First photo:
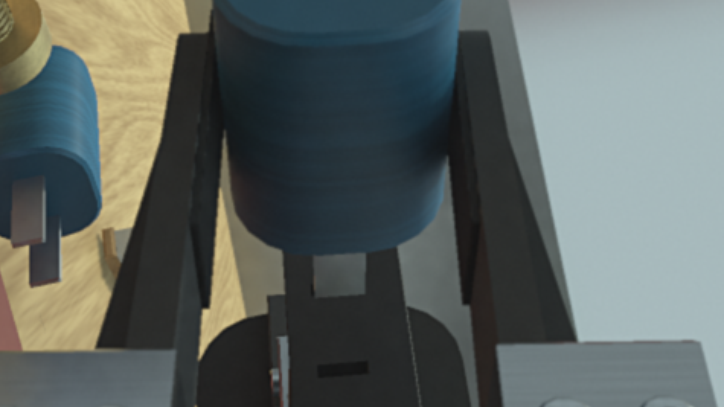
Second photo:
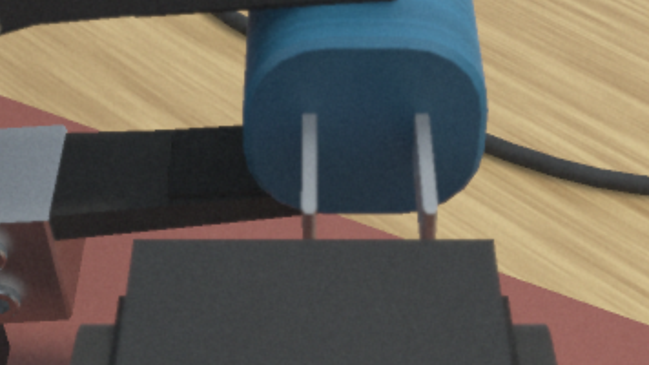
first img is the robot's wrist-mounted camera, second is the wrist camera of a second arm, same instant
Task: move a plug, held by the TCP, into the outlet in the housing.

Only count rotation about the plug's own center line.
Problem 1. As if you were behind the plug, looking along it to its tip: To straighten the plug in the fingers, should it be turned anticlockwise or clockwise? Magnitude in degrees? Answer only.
4.2° clockwise
